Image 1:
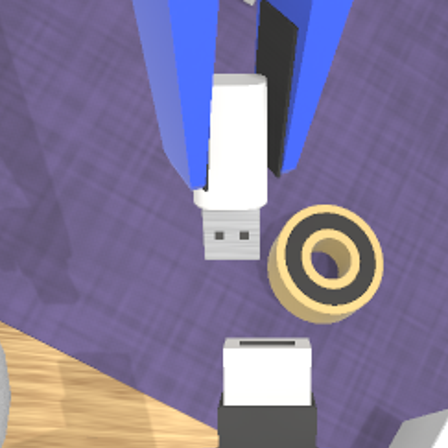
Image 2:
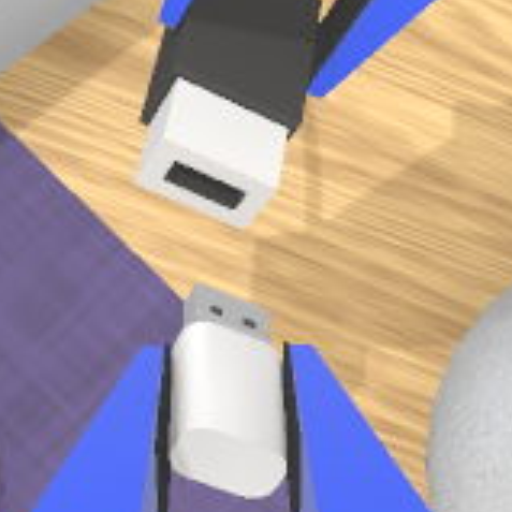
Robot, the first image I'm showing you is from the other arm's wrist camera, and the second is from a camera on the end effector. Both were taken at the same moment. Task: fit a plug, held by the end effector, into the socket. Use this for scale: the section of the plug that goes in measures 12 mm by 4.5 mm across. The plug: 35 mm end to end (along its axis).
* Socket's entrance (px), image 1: (267, 343)
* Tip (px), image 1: (232, 255)
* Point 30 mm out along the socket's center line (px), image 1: (267, 203)
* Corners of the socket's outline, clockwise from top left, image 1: (240, 341), (294, 341), (295, 345), (239, 345)
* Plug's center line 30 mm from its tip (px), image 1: (227, 108)
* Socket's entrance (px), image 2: (205, 186)
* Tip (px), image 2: (226, 306)
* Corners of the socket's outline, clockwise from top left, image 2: (174, 160), (248, 193), (234, 210), (162, 179)
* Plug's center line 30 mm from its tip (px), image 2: (228, 437)
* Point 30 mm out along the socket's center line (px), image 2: (170, 343)
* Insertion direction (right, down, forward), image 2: [0.15, -0.83, 0.53]
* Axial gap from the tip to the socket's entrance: 19 mm
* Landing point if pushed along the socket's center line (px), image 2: (245, 209)
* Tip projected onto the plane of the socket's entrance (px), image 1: (234, 342)
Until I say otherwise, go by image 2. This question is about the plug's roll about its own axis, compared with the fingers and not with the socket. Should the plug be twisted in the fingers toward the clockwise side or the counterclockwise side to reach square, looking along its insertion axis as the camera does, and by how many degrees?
the counterclockwise side, 26 degrees
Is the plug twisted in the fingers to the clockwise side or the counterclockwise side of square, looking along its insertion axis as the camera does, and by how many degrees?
the clockwise side, 26 degrees
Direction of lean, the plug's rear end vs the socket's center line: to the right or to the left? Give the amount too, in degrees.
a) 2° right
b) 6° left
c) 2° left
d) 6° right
d
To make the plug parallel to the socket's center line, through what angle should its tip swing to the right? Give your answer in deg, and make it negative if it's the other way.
6
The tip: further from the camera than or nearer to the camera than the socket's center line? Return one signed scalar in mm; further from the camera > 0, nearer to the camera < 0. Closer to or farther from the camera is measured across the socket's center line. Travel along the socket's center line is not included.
3
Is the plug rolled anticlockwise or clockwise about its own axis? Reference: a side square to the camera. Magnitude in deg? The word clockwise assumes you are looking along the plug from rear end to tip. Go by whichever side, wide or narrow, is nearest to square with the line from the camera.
Clockwise, 26°
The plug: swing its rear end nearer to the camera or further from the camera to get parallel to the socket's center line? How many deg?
Further, 21°
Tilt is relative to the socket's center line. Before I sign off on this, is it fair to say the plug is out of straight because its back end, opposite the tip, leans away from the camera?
No
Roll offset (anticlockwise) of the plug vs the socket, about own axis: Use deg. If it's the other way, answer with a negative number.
1
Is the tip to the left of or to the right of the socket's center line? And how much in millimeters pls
Right, 7 mm
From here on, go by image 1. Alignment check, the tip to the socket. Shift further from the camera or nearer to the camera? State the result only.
Nearer
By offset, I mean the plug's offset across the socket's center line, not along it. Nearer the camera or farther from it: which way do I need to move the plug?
Nearer the camera.
